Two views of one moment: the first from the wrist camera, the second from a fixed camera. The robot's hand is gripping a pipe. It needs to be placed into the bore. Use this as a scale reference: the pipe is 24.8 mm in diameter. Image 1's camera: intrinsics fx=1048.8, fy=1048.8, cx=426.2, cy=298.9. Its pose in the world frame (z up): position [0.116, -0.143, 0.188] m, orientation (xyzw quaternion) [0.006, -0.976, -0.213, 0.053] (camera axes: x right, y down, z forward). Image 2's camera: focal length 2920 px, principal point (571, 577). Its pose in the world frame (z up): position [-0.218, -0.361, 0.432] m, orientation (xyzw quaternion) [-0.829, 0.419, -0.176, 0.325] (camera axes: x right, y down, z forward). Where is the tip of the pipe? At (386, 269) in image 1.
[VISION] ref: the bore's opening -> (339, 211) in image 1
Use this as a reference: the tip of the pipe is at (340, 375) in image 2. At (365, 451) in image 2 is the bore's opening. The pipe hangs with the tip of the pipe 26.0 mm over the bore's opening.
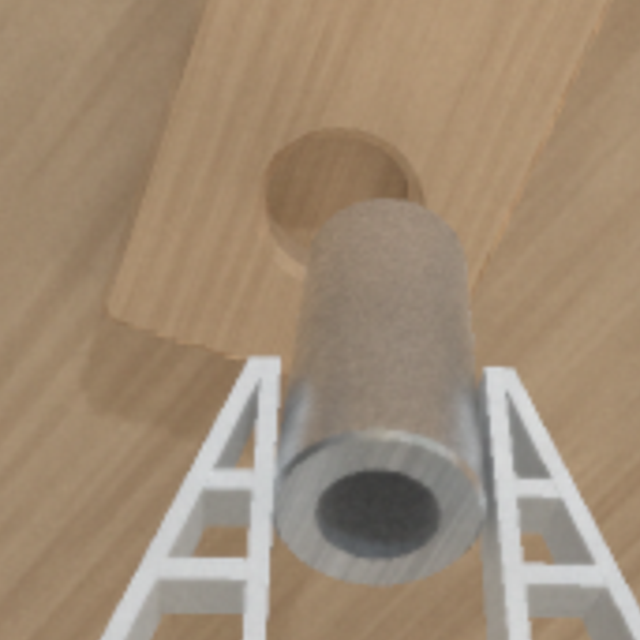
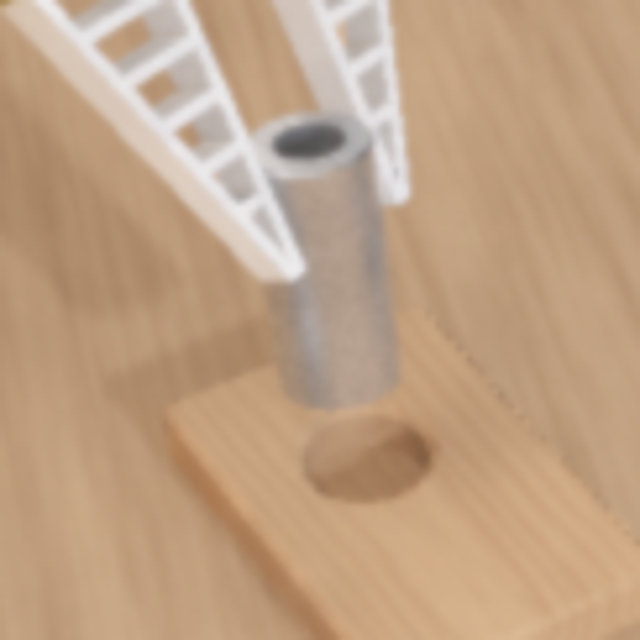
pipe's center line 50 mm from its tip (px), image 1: (378, 501)
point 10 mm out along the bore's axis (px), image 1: (341, 231)
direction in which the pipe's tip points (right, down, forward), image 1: [-0.01, -0.56, 0.83]
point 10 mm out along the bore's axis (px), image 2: (364, 416)
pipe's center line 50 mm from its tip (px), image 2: (310, 152)
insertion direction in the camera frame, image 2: [-0.02, 0.69, 0.73]
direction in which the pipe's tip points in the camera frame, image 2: [0.07, 0.79, 0.60]
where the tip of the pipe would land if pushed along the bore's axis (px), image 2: (345, 469)
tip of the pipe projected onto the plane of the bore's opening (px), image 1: (377, 211)
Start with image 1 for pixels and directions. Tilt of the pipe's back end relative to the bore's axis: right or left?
left
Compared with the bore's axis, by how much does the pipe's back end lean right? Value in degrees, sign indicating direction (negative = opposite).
-5.7
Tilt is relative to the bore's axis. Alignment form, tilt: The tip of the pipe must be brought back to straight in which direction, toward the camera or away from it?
The tip must be brought back 8.8° away from the camera.
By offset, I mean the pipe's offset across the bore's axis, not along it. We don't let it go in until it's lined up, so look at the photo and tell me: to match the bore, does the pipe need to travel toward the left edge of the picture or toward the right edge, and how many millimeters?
Toward the left edge, 7 mm
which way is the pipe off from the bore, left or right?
right
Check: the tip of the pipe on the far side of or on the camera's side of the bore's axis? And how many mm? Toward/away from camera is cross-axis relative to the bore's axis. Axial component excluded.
far side, 1 mm
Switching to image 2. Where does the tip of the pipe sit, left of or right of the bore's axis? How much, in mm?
left, 4 mm
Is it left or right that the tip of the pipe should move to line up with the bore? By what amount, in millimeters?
right, 4 mm
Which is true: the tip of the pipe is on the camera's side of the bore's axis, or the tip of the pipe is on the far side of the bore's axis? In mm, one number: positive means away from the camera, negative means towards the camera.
-5
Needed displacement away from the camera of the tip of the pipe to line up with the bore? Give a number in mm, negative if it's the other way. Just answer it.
+5
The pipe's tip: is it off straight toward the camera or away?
Toward, by 9.7°.
